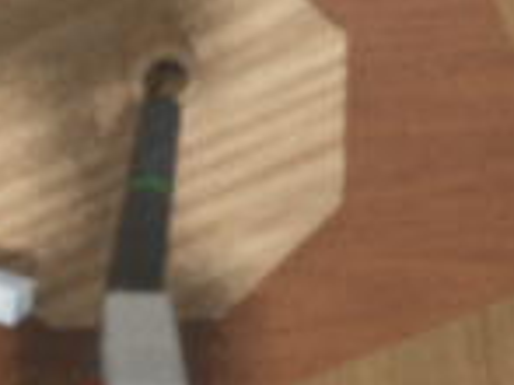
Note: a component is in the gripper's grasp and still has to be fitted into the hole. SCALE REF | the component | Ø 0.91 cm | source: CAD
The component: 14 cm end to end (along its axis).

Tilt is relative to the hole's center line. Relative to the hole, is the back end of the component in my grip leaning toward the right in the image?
No
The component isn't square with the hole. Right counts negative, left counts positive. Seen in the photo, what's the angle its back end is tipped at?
8°
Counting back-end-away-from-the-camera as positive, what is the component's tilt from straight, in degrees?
-3 degrees
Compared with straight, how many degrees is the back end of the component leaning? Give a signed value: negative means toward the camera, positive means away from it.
-3°
